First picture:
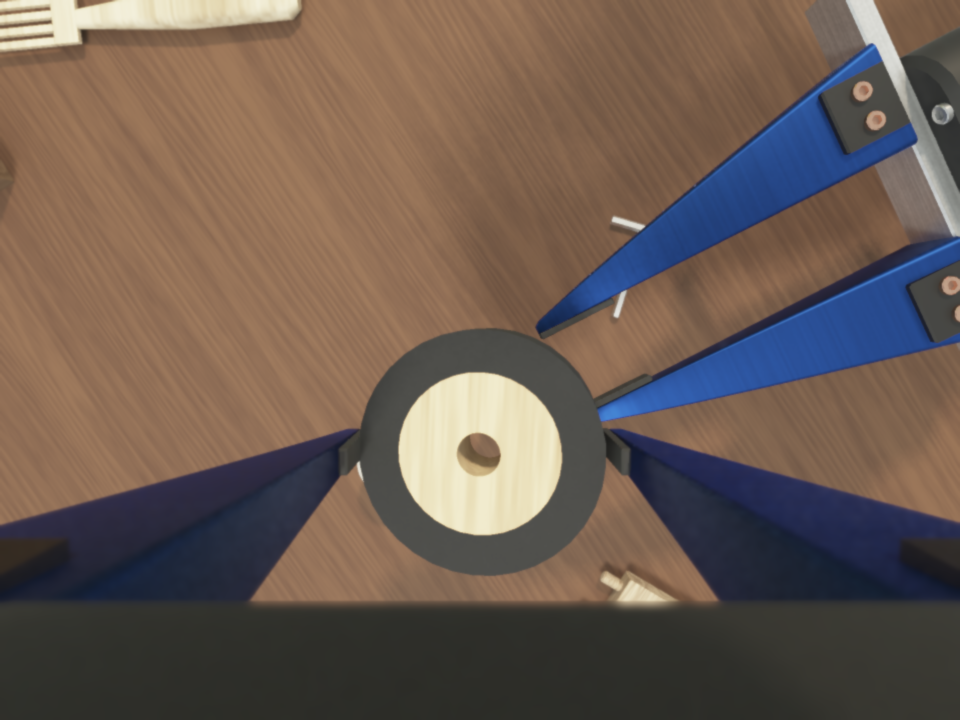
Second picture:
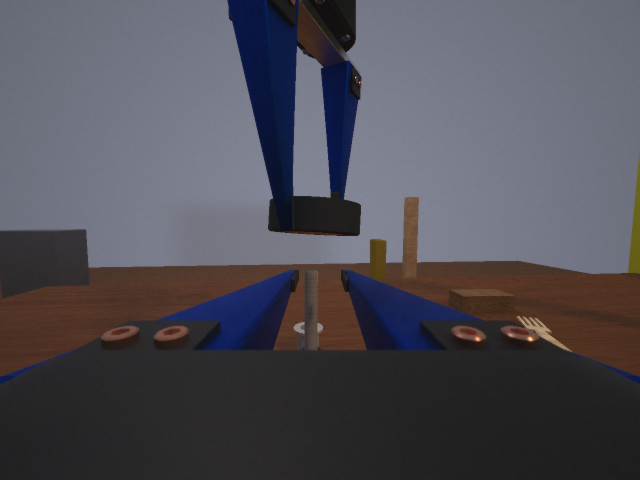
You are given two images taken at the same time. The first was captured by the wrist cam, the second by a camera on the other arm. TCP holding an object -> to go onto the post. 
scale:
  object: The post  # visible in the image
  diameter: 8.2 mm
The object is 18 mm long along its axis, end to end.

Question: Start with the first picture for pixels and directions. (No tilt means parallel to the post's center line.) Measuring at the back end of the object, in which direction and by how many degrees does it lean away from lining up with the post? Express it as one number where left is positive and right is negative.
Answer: +5.8°
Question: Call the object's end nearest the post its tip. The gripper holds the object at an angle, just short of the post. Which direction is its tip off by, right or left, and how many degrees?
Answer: Right, 5.8 degrees
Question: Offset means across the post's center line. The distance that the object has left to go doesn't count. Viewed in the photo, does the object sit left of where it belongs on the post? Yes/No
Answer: Yes
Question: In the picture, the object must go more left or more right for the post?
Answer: More right
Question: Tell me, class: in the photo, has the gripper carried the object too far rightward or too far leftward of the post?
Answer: It has carried it too far leftward.
